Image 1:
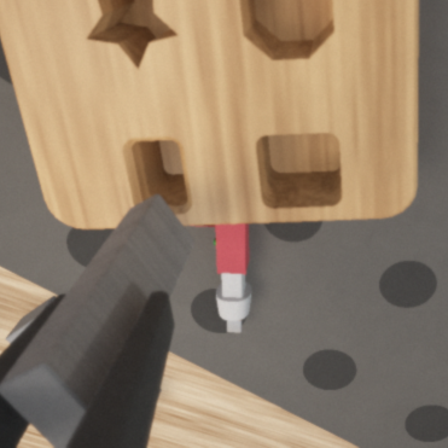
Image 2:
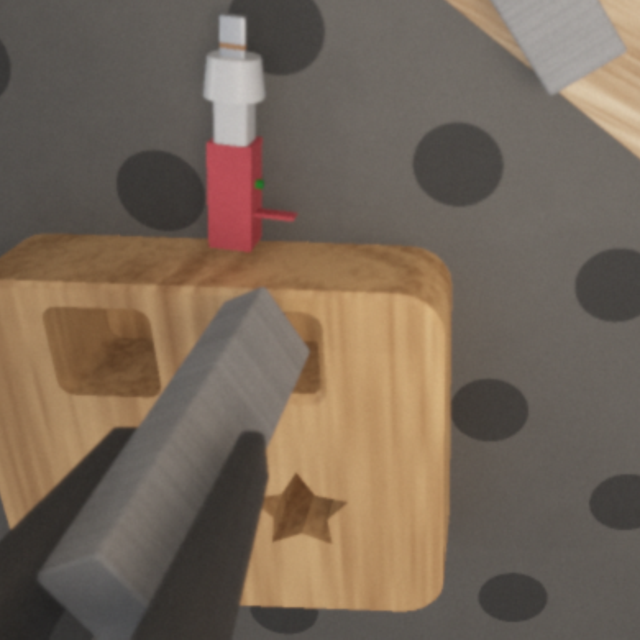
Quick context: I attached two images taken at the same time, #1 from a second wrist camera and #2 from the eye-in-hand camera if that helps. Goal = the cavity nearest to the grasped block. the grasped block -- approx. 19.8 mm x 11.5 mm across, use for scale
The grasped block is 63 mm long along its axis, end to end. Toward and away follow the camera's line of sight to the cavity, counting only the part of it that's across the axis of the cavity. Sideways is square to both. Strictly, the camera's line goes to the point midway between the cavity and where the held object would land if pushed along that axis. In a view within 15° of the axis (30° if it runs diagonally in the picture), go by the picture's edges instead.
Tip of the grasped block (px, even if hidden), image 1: [162, 225]
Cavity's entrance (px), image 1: [158, 177]
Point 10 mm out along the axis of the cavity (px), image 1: [146, 194]
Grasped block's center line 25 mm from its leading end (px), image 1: [131, 279]
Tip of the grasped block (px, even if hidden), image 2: [267, 327]
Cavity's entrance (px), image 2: [285, 359]
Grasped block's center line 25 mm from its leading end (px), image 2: [221, 410]
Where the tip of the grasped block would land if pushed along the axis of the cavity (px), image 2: [276, 311]
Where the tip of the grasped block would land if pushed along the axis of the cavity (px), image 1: [168, 214]
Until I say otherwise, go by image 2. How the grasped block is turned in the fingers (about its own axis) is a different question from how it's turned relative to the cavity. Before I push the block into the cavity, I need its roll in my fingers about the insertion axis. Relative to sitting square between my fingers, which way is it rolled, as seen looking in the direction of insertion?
Counterclockwise
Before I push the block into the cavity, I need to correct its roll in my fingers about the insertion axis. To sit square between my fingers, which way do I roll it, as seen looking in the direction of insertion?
Clockwise
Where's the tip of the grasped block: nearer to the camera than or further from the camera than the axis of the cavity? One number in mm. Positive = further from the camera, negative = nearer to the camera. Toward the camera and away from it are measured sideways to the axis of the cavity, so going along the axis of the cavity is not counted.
-11.4
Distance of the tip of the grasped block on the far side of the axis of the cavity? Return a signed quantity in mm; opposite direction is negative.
-11.4
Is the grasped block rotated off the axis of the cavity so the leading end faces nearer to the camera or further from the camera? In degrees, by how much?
3° nearer
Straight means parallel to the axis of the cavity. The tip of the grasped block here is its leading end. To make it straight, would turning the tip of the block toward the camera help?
No
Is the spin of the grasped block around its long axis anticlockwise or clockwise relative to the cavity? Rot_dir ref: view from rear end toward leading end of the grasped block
Anticlockwise
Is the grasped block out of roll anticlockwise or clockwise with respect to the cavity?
Anticlockwise
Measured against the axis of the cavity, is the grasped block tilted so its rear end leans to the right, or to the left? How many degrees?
0°
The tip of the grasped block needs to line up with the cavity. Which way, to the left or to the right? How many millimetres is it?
7.1 mm right
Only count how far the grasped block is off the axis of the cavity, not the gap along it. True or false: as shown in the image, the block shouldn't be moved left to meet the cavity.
True
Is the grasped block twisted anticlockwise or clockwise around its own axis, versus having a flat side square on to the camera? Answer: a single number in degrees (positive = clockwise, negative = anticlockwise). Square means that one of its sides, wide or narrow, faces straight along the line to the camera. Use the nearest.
34
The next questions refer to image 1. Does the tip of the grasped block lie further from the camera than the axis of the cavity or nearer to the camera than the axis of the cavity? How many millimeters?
10.0 mm further
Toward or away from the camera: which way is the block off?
Away from the camera
